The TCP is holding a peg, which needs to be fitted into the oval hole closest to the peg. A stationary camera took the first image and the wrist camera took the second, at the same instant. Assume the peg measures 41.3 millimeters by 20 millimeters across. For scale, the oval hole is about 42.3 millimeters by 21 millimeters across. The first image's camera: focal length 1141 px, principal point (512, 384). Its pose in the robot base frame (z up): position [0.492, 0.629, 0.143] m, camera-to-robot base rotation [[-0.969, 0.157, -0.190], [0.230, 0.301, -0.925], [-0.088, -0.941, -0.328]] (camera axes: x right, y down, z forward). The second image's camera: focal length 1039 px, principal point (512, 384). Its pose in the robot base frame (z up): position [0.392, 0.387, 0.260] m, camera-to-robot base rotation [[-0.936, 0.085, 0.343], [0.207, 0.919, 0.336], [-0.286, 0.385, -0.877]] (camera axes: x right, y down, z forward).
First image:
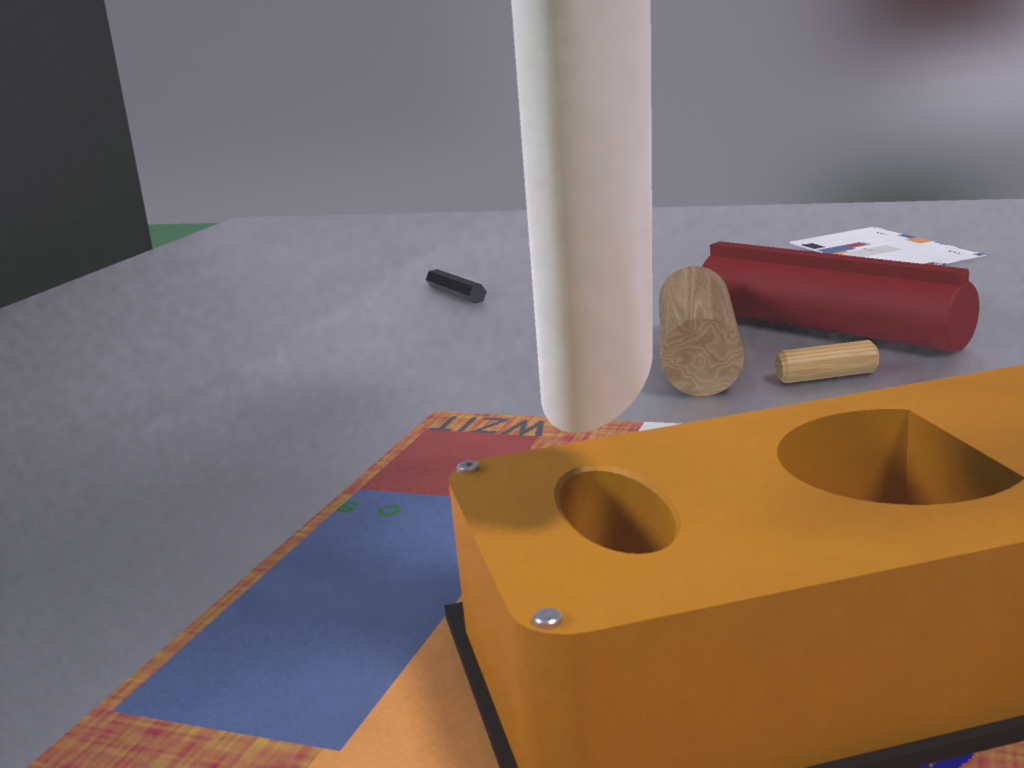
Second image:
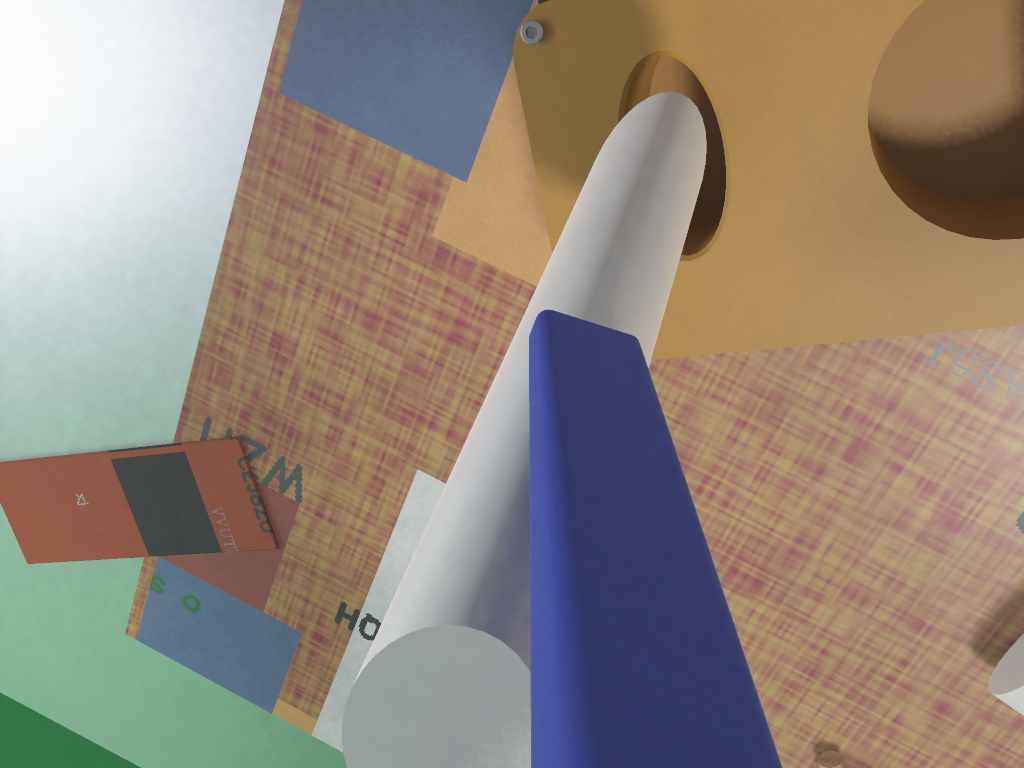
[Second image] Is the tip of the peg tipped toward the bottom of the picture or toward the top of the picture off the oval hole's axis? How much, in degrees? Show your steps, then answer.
Tip at (640, 192)
50 mm back along its center line: (580, 353)
If it were straight, that would be at (578, 270)
The difference has a component of 86.3 px toward the bottom of the picture
At about 6.46 px/mm, that's 86.3 / 6.46 = 13.4 mm
Its back end leans asin(13.4 / 50) = 16° that way, so its tip points toward the top of the picture
Answer: 16 deg up

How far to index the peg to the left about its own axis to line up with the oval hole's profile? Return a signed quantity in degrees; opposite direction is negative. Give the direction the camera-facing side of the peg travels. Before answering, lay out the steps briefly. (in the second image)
Across its tip, its midline runs from (590, 172) to (690, 211)
Matched to the oval hole, that would run from (589, 199) to (693, 185)
So it's rolled about 32° to the right
Answer: 32

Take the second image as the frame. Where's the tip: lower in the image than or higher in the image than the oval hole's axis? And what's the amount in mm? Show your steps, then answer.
Tip at (640, 192), oval hole at (673, 159)
Gap along the axis ≈ 29.7 mm
Pushed straight in, it lands at (665, 160)
Its miss has a component of 1.4 px toward the bottom of the picture
Scale that way ≈ 4.79 px/mm
Offset = 1.4 / 4.79 = 0.3 mm
Answer: 0.3 mm lower
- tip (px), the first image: (598, 369)
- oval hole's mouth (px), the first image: (614, 505)
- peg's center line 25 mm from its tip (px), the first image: (593, 257)
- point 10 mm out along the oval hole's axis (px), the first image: (612, 460)
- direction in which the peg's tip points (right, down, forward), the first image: [0.08, 0.82, 0.57]
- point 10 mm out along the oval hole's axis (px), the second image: (666, 169)
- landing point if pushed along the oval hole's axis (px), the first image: (607, 506)

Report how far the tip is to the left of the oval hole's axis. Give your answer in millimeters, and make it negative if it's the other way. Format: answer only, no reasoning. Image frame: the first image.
1.6

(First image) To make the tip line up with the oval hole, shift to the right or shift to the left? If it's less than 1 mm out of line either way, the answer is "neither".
right
